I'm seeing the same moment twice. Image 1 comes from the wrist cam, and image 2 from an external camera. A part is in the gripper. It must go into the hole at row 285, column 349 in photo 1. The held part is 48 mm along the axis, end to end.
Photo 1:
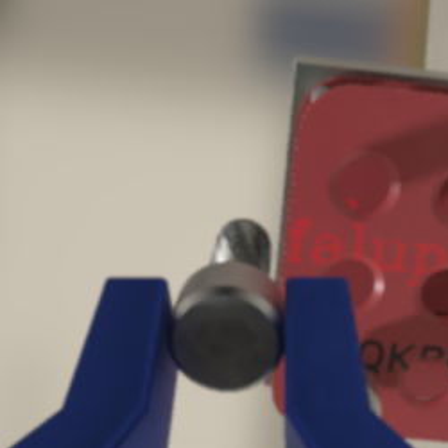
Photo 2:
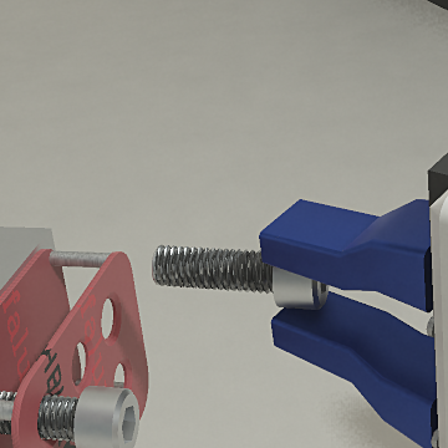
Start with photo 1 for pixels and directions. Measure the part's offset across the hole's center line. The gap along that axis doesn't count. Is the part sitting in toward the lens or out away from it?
in
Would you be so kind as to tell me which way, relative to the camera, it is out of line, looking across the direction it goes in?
Toward the camera
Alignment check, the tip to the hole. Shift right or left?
right
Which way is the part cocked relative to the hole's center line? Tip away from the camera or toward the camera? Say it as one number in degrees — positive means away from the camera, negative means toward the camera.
-2
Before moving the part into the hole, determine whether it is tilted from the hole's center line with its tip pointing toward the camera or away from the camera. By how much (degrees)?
2° toward
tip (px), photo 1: (244, 244)
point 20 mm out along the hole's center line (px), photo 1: (355, 315)
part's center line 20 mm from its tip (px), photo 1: (237, 278)
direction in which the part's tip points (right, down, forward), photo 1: [0.00, -0.46, 0.89]
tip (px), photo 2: (158, 265)
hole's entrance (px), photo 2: (83, 364)
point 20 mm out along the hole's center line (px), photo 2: (147, 369)
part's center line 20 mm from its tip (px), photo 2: (225, 269)
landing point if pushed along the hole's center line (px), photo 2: (86, 262)
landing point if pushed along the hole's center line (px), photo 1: (249, 217)
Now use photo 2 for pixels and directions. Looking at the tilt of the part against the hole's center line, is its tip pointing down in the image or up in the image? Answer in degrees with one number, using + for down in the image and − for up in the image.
-1
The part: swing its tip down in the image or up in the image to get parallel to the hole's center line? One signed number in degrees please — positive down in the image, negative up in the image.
1
